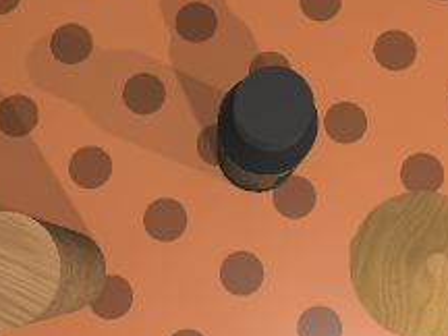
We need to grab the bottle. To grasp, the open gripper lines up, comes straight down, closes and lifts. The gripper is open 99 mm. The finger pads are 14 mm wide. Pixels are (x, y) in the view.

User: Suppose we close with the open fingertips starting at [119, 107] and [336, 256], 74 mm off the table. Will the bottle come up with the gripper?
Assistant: No
